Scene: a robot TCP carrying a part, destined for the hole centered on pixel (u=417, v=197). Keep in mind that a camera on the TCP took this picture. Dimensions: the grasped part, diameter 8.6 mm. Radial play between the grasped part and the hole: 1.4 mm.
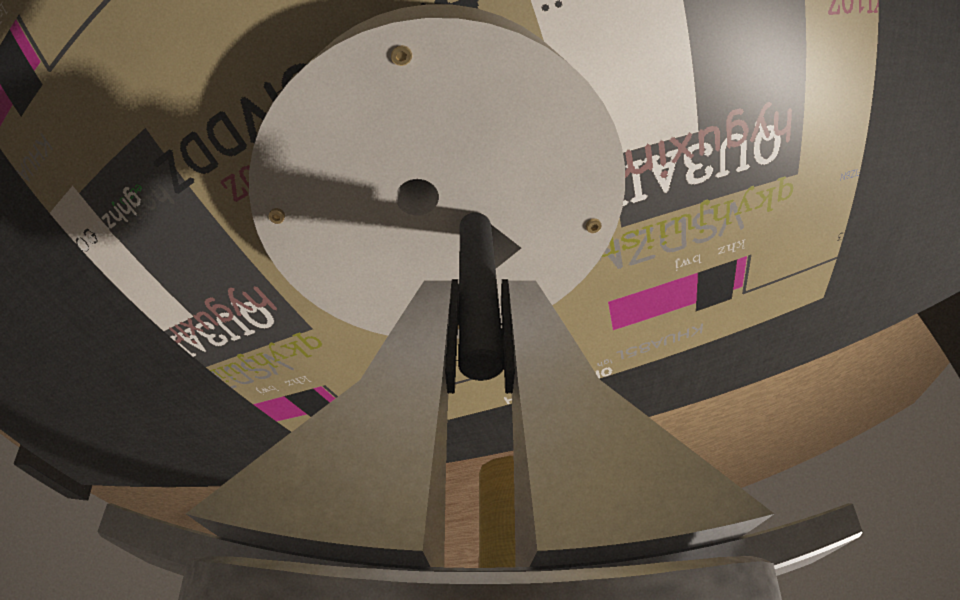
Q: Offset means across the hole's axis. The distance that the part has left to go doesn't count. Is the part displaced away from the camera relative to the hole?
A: Yes
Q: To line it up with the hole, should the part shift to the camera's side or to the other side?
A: the camera's side
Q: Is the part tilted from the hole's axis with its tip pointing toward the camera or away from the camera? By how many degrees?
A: away, 6°
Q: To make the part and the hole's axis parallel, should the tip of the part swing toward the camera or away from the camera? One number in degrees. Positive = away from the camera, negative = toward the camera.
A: -6
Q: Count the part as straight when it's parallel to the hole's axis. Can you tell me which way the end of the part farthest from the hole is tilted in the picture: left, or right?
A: Left
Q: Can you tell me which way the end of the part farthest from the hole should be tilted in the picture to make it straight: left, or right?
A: Right
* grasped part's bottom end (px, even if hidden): x=475, y=225
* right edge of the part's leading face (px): x=488, y=224
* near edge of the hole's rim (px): x=415, y=178
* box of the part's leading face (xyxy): [461, 213, 488, 236]
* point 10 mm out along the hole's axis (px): x=416, y=219
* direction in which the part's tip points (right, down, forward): [-0.03, -0.64, 0.77]
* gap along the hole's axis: 0.6 mm
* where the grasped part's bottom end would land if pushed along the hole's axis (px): x=475, y=223
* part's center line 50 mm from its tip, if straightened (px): x=497, y=378
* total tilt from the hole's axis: 7°
